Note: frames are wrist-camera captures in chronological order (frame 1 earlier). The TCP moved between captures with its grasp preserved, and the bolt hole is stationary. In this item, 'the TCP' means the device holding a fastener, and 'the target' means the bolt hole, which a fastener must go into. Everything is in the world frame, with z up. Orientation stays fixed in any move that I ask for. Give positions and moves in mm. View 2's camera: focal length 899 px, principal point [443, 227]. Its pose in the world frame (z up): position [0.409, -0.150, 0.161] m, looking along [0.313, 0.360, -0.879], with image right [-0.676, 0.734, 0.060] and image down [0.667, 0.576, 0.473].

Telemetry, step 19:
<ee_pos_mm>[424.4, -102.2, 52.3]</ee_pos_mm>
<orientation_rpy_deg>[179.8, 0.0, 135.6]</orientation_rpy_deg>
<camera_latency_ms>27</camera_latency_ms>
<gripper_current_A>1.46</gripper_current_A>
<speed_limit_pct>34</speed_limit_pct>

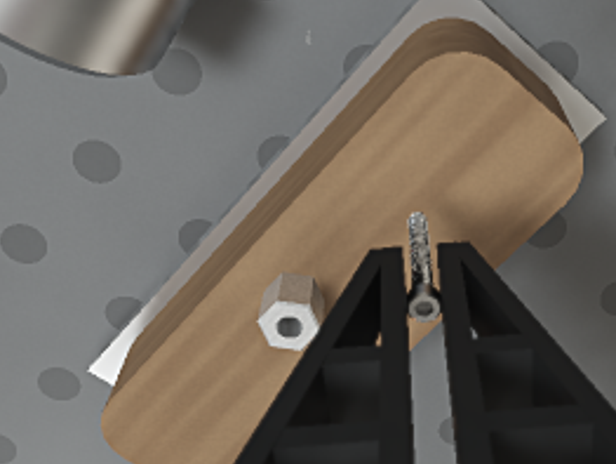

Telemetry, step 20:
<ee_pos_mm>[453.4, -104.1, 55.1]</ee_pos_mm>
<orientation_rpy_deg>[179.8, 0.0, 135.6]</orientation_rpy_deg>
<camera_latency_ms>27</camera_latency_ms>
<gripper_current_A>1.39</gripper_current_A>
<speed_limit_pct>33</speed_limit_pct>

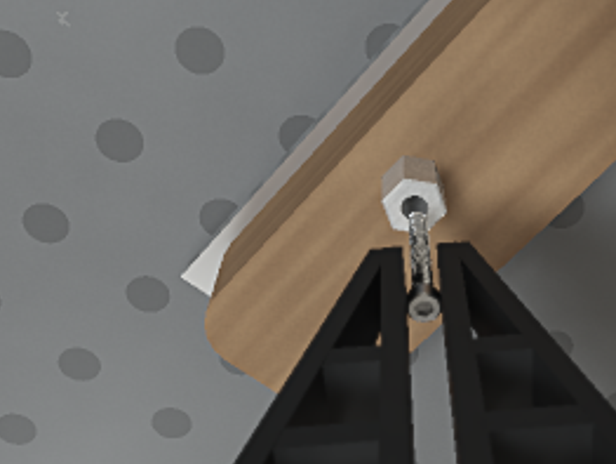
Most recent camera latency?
27 ms

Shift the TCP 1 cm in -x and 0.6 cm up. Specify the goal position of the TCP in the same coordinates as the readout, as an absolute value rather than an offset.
[443.4, -104.1, 61.1]

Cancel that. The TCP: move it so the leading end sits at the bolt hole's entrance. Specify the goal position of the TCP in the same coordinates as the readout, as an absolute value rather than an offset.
[453.6, -104.3, 51.1]

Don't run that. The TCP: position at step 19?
[424.4, -102.2, 52.3]
